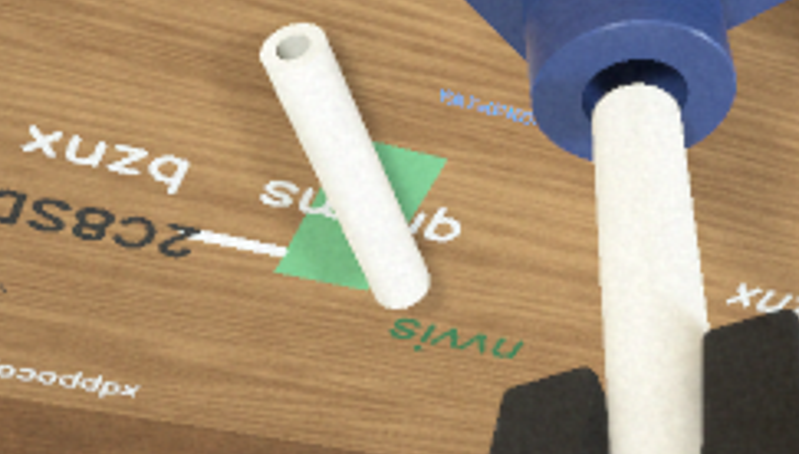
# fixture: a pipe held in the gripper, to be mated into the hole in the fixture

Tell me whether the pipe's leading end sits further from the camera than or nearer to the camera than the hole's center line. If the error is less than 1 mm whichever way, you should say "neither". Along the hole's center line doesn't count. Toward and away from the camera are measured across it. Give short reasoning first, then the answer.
Tip at [636, 120], hole at [635, 97]
Gap along the axis ≈ 4.2 mm
Pushed straight in, it lands at [633, 98]
Its miss has a component of 0.7 px further from the camera
Scale that way ≈ 5.0 px/mm
Offset = 0.7 / 5.0 = 0.1 mm
=> neither
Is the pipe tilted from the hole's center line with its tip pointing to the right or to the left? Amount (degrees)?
right, 2°
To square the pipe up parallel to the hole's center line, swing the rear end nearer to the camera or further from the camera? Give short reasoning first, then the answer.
Tip at [636, 120]
50 mm back along its center line: [662, 396]
If it were straight, that would be at [686, 444]
The difference has a component of 44.5 px nearer to the camera
At about 4.91 px/mm, that's 44.5 / 4.91 = 9.1 mm
Its rear end leans asin(9.1 / 50) = 10° that way, so its tip points further from the camera
=> further
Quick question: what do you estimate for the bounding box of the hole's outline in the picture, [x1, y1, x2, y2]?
[581, 58, 687, 133]
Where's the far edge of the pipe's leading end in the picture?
[641, 155]
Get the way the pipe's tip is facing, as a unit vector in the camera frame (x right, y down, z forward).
[-0.09, -0.54, 0.84]
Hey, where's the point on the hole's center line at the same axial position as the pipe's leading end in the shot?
[638, 119]
